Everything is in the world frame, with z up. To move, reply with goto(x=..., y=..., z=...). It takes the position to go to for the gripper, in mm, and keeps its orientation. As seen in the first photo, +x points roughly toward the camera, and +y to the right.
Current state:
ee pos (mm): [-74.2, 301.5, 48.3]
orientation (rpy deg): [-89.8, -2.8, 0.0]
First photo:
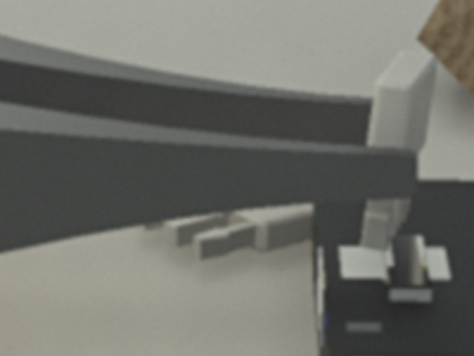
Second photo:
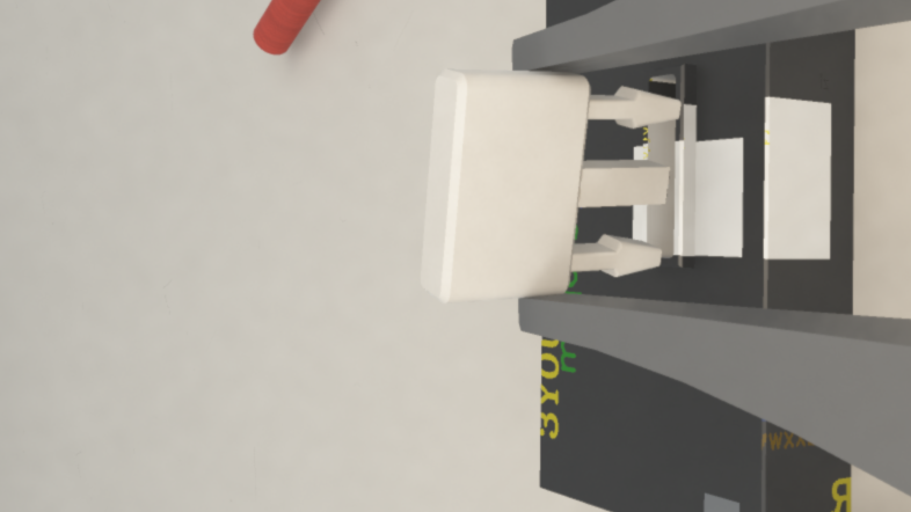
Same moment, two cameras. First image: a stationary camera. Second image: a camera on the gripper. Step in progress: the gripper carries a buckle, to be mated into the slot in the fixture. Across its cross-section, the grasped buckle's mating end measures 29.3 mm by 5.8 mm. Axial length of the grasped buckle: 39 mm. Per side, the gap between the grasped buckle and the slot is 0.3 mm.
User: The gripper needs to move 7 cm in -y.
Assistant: goto(x=-74.2, y=231.5, z=48.3)
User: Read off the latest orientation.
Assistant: [-89.8, -2.8, 0.0]
